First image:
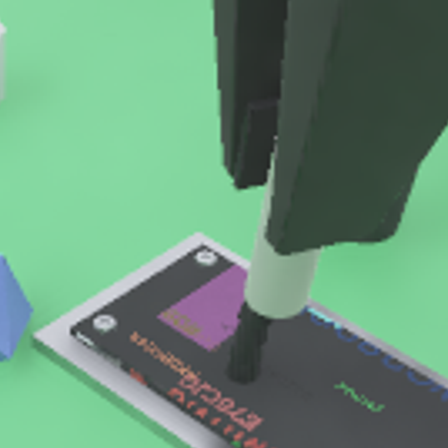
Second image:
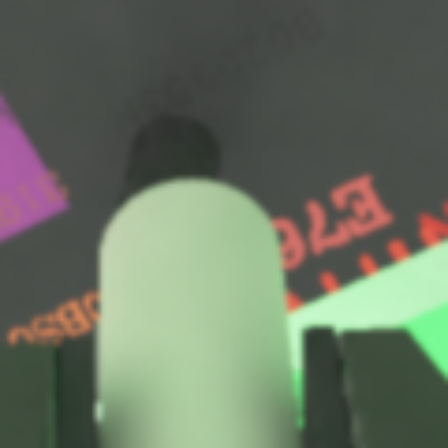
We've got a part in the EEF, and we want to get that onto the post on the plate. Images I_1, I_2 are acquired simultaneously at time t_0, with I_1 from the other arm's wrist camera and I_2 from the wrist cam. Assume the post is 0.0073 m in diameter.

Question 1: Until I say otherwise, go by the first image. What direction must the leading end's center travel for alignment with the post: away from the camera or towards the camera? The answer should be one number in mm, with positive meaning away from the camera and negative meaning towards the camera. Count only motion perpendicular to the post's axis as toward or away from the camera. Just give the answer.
1.3
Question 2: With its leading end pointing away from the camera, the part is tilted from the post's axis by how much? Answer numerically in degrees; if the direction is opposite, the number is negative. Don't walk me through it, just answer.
6.4
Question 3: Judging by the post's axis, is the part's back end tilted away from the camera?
no
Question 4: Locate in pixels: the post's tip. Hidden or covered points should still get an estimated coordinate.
(259, 299)
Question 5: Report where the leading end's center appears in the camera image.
(275, 296)
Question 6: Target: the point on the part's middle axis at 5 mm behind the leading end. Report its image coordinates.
(280, 278)
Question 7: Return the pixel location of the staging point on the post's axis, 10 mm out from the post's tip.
(269, 259)
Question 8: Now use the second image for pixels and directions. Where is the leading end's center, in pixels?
(190, 258)
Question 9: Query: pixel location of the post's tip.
(155, 267)
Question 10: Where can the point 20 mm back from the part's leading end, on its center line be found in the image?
(198, 410)
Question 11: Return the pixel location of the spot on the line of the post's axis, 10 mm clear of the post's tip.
(144, 329)
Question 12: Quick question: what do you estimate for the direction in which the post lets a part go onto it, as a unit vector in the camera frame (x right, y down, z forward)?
[0.10, -0.46, 0.88]
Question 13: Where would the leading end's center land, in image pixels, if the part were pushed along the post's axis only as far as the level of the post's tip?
(192, 243)
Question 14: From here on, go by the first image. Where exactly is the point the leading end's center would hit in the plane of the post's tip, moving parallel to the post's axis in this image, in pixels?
(273, 306)
